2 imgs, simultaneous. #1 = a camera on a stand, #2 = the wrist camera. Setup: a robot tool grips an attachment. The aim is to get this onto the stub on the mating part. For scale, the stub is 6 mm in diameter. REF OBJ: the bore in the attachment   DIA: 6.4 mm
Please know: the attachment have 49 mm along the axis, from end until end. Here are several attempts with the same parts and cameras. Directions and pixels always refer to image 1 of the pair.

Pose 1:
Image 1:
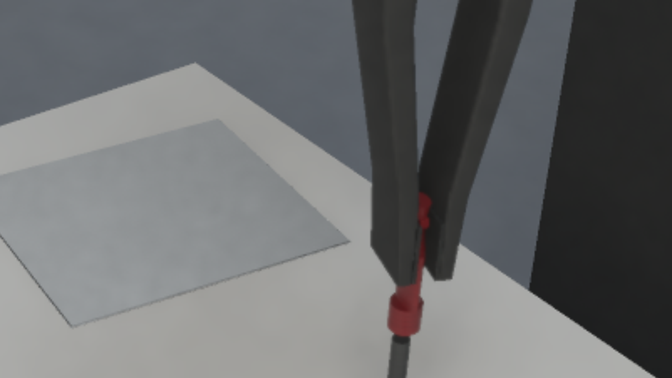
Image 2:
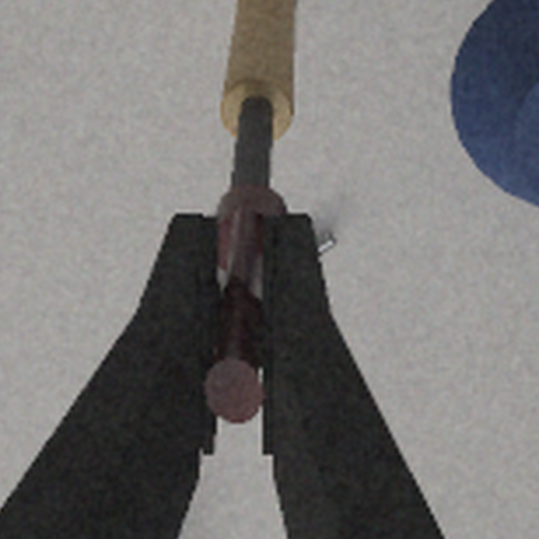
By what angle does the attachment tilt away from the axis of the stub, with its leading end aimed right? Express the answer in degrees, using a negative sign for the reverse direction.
0
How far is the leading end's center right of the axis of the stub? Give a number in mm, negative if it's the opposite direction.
0
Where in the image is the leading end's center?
(403, 325)
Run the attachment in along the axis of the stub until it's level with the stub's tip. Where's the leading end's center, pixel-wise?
(402, 335)
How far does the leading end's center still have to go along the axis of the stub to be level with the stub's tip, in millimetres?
4 mm

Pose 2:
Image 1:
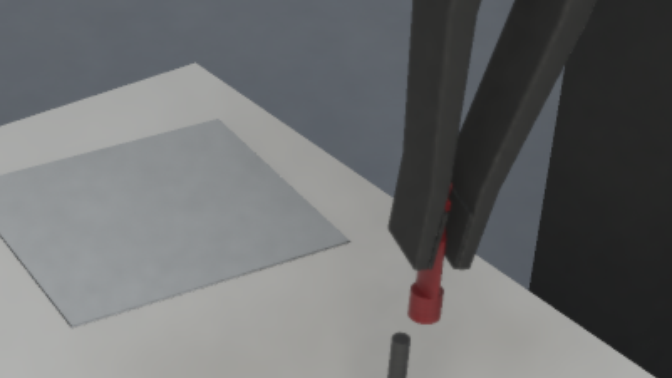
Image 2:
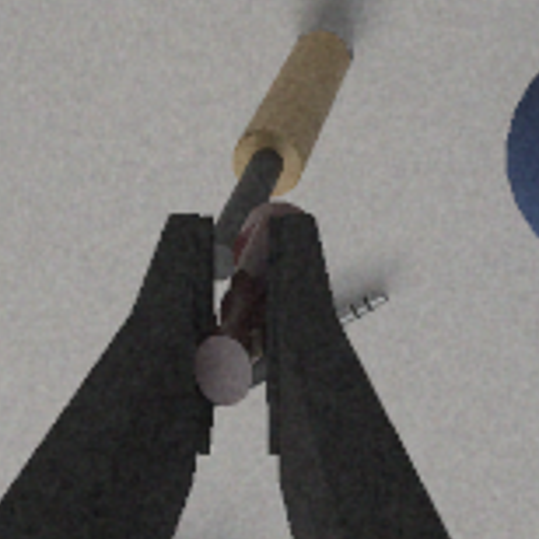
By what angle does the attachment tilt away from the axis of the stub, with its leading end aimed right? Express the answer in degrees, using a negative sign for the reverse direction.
0
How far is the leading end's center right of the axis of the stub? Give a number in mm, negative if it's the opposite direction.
6
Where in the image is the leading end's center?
(423, 315)
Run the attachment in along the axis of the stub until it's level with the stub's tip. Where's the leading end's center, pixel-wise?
(423, 322)
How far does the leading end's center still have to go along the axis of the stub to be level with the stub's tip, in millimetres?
3 mm

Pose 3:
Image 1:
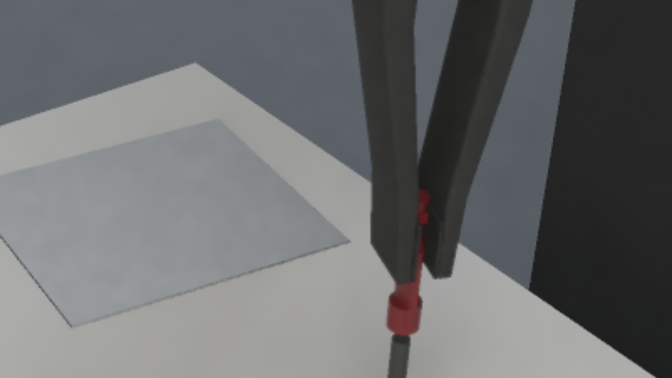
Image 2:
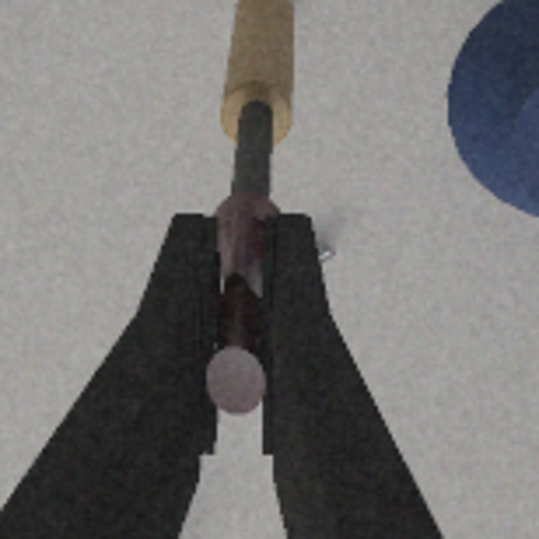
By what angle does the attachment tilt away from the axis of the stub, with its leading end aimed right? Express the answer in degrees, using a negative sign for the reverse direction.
0
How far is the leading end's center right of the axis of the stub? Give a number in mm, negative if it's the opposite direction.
0
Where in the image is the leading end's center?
(402, 325)
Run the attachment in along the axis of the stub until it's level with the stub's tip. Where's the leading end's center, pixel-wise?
(401, 338)
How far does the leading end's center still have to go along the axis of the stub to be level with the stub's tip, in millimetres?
5 mm

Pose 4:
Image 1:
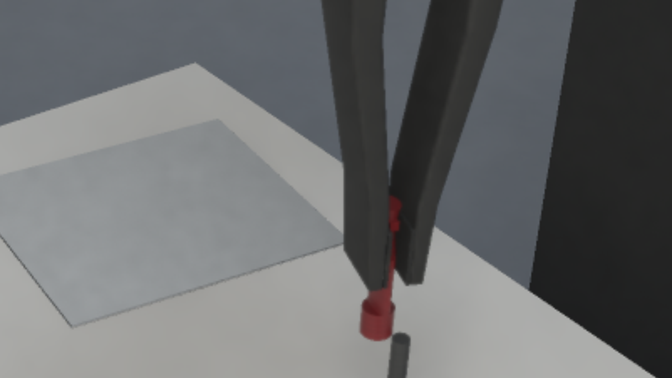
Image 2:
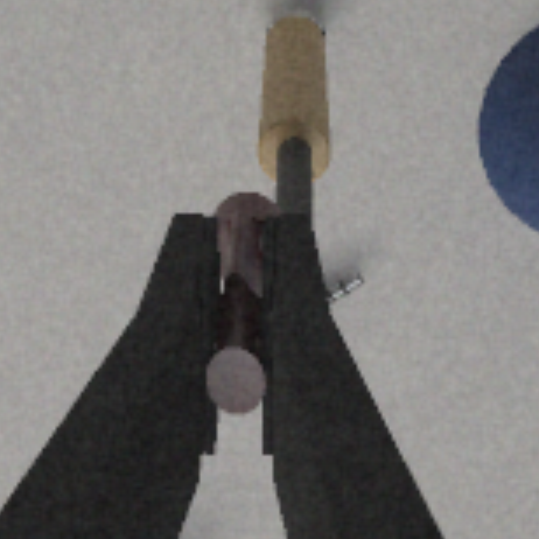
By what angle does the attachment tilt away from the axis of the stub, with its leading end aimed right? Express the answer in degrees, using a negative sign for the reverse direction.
0
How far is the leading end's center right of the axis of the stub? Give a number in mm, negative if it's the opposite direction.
-8
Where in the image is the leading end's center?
(375, 331)
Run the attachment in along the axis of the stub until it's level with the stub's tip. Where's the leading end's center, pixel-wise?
(375, 331)
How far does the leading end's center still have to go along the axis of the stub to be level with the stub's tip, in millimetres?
0 mm

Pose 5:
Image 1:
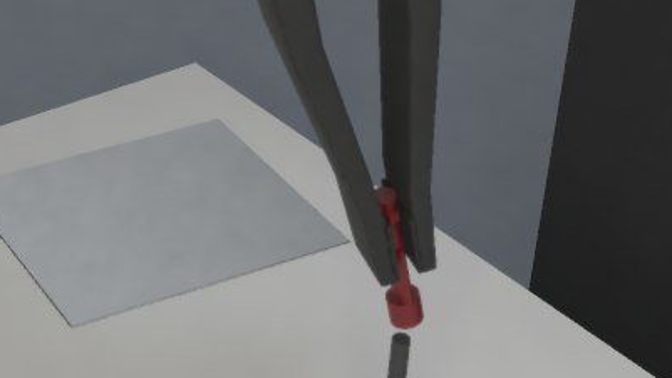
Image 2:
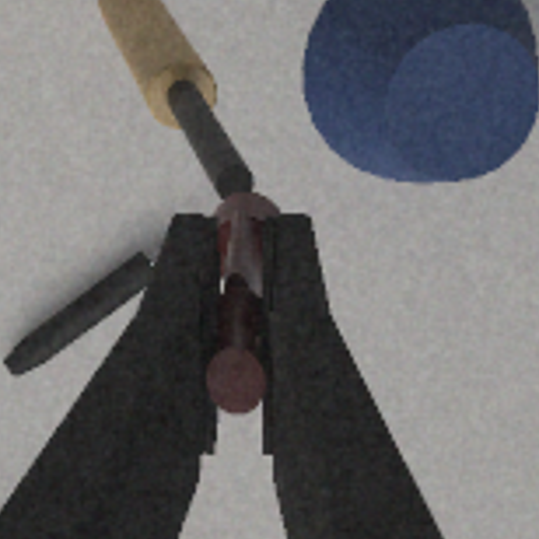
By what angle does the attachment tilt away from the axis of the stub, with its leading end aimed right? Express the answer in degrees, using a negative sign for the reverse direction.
13
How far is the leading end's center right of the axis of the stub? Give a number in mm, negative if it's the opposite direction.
1
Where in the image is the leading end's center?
(406, 318)
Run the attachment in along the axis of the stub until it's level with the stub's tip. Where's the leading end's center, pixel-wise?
(403, 343)
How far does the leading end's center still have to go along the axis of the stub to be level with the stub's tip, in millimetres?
10 mm
